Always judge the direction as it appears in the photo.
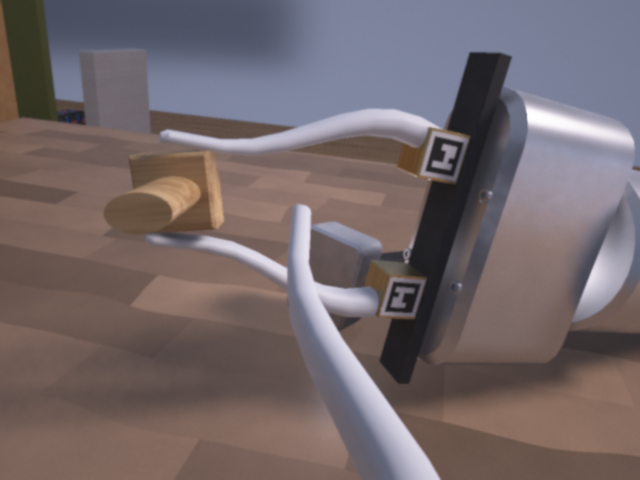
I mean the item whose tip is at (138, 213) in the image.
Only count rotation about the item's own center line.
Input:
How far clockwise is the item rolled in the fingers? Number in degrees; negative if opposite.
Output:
-16

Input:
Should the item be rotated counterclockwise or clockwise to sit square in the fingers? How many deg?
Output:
Clockwise, 16°
